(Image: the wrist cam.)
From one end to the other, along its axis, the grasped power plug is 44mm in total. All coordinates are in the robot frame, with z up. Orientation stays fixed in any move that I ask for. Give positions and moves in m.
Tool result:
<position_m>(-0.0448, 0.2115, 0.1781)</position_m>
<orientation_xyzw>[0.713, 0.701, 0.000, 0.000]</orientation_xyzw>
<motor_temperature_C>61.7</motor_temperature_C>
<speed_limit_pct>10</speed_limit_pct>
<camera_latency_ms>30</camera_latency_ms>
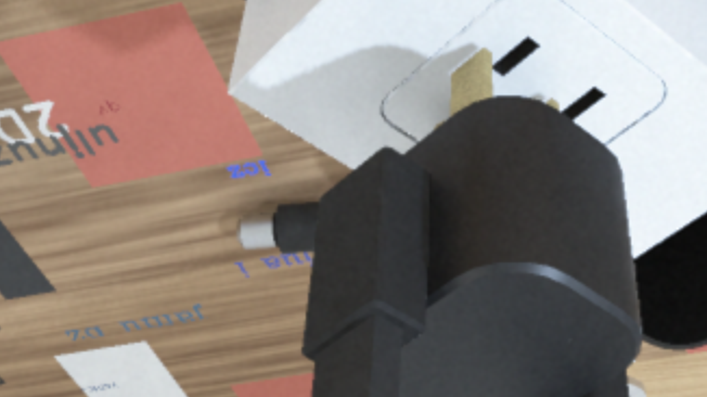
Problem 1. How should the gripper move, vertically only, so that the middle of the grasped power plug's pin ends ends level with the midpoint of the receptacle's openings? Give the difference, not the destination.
(0.0000, 0.0000, -0.0016)
